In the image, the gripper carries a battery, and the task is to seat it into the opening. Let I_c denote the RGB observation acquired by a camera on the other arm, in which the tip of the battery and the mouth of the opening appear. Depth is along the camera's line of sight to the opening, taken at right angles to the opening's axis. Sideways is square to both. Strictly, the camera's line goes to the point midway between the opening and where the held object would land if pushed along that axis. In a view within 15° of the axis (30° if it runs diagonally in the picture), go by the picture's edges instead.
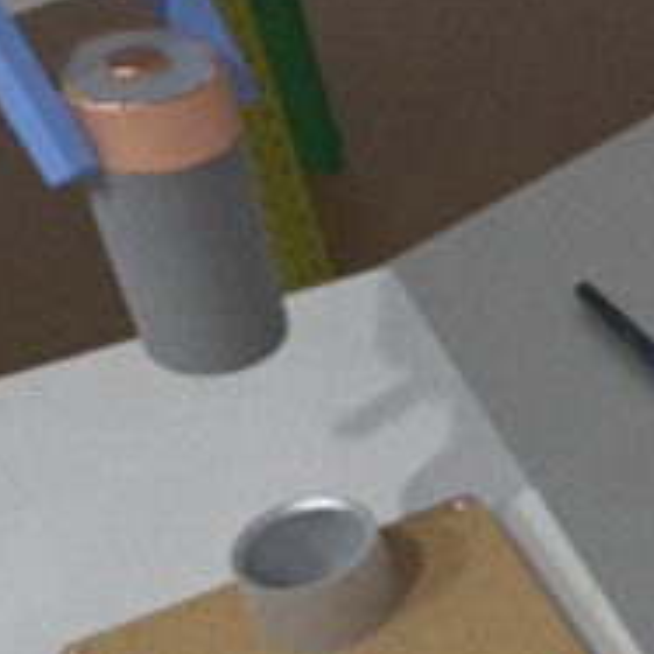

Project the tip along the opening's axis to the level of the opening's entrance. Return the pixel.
(306, 550)

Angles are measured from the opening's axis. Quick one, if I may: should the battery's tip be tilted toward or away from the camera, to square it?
Toward

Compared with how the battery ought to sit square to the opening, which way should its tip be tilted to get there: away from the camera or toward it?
Toward it

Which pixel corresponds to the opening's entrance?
(303, 541)

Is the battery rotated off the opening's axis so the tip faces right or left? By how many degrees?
left, 5°

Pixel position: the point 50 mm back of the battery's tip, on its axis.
(153, 122)

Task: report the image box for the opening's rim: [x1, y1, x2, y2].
[240, 502, 365, 584]

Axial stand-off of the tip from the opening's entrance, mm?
67.4 mm

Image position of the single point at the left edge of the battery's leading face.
(144, 349)

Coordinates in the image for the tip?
(217, 333)
